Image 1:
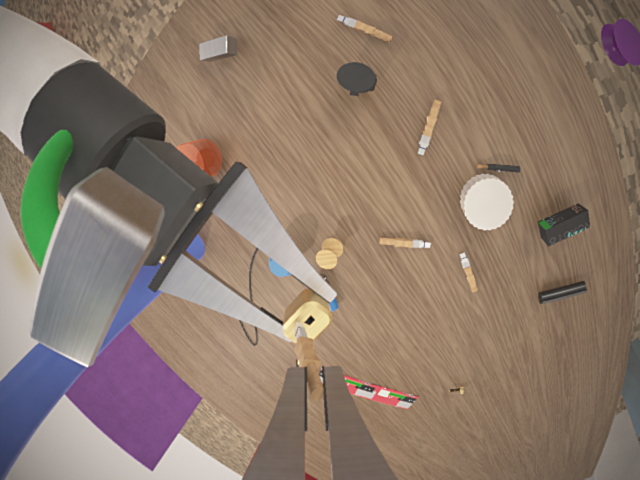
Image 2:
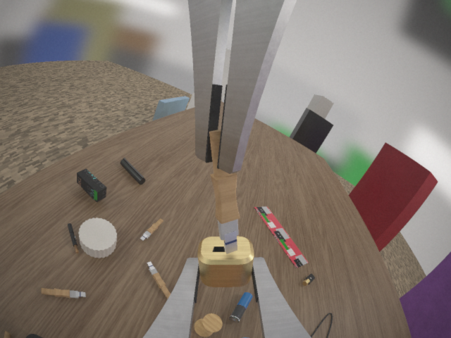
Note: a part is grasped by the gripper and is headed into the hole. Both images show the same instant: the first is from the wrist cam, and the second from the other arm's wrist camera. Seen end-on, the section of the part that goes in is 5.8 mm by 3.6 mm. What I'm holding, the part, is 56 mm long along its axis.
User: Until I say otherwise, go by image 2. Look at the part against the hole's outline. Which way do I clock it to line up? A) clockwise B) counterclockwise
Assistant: A
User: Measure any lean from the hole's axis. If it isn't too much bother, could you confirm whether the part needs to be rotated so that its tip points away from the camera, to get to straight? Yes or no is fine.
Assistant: Yes
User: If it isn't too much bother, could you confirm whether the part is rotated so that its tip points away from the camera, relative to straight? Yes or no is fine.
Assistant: No
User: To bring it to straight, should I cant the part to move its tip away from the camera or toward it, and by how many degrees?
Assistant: Tip away from the camera, 5°
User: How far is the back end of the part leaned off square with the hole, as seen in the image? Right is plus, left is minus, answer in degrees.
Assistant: -5°
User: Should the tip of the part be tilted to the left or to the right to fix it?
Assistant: The tip should be tilted to the left.
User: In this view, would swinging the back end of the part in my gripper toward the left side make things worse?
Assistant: Yes
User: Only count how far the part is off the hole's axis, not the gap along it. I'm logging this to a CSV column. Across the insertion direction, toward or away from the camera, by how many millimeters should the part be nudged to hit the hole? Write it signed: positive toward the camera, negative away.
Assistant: -3.6
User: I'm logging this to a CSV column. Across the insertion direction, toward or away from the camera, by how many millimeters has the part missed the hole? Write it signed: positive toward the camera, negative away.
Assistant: 3.6
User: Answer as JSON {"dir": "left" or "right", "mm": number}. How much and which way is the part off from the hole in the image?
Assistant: {"dir": "right", "mm": 5.7}
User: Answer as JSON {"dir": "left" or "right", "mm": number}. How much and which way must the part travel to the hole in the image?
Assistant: {"dir": "left", "mm": 5.7}
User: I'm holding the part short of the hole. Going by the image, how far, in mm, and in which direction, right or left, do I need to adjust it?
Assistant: 5.7 mm, left
